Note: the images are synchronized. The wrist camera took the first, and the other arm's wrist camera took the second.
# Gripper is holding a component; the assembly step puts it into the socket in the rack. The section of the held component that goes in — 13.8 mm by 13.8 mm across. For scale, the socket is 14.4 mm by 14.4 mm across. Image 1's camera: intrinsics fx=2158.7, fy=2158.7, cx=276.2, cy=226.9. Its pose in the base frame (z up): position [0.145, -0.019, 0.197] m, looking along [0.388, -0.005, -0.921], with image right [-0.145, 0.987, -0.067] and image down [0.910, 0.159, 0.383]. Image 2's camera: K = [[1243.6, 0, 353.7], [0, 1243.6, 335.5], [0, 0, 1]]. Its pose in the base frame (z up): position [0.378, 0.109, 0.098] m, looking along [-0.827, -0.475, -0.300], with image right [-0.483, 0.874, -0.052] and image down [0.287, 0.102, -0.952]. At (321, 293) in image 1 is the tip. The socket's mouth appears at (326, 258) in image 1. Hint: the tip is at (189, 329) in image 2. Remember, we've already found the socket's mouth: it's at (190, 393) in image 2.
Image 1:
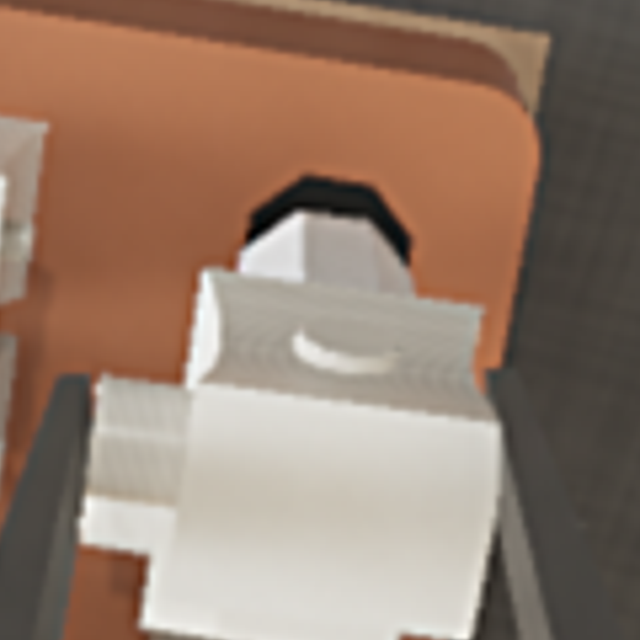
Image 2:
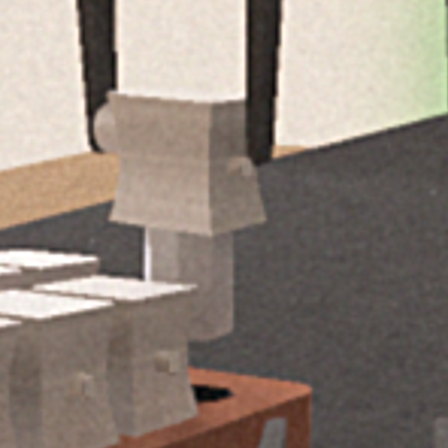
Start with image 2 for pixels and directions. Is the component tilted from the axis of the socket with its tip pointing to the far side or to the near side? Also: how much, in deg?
Far side, 6 deg

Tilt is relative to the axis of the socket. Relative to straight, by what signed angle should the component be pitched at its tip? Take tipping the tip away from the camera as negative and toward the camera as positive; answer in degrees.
+6°

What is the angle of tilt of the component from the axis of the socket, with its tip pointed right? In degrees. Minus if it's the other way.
0
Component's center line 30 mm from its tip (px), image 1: (331, 452)
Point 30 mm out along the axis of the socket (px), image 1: (316, 367)
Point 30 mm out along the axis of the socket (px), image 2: (188, 217)
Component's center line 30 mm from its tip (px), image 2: (188, 151)
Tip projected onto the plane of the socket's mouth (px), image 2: (189, 393)
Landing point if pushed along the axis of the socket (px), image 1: (324, 257)

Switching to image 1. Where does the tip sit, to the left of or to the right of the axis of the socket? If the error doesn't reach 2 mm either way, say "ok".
ok
